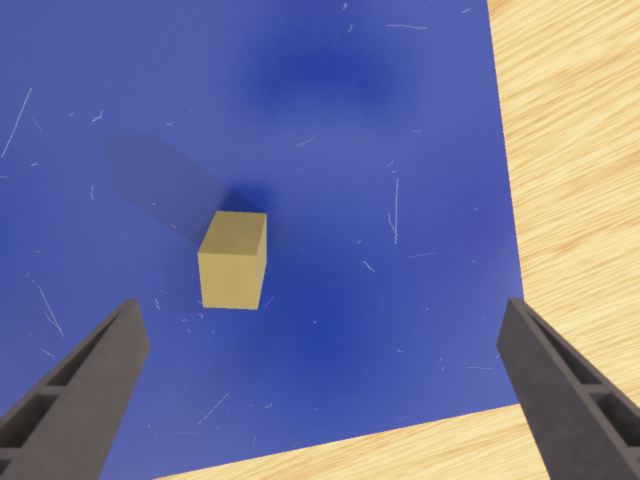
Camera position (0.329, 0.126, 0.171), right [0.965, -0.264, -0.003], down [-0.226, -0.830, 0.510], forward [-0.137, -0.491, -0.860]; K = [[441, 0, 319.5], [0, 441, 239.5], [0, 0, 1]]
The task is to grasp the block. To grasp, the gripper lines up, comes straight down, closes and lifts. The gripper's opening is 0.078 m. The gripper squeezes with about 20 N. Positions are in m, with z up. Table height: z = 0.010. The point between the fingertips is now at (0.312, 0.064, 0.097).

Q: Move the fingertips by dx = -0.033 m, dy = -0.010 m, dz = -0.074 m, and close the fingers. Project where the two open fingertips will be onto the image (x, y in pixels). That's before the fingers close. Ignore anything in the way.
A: (145, 229) and (348, 228)

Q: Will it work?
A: Yes.
